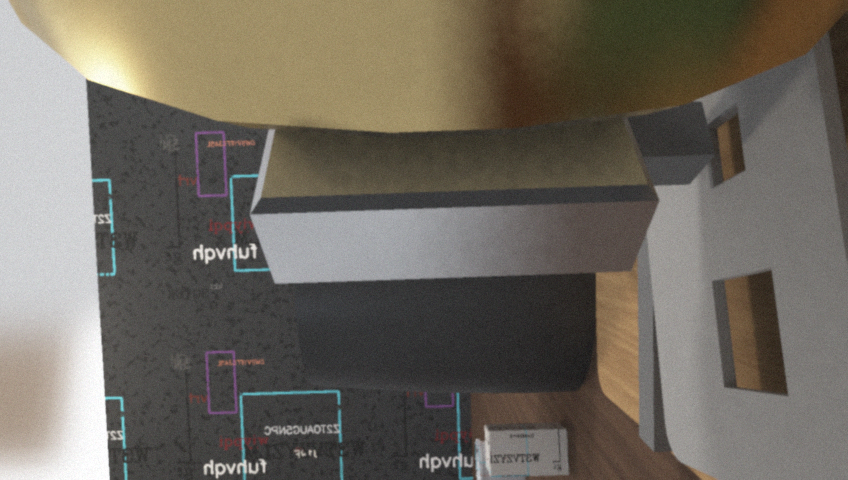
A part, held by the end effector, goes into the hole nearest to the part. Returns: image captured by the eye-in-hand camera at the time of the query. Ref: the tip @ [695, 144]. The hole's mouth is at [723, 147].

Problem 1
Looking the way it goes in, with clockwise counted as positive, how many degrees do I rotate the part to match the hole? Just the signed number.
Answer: +12
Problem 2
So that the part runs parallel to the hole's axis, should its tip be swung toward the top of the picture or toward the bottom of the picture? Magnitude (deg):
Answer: 0°
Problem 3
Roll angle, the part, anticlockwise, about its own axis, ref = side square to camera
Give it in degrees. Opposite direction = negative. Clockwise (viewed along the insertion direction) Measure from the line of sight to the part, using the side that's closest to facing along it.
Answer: +31
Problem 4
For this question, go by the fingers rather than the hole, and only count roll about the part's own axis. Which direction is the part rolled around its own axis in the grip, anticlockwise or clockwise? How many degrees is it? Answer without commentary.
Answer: 18° clockwise
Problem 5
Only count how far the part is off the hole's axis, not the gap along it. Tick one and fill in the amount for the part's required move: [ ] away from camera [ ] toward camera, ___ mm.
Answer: Toward camera, 3.1 mm
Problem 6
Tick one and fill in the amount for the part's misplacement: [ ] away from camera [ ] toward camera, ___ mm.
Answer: Away from camera, 3.1 mm
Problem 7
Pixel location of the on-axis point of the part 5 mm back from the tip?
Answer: [665, 145]
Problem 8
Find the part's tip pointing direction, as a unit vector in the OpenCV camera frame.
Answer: [1.00, -0.03, 0.00]
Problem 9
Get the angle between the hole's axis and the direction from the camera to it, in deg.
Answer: 63
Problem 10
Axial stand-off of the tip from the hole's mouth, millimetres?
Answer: 3.1 mm
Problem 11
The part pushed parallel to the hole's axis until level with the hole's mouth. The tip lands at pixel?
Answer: [713, 143]
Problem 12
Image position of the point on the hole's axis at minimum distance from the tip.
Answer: [704, 148]
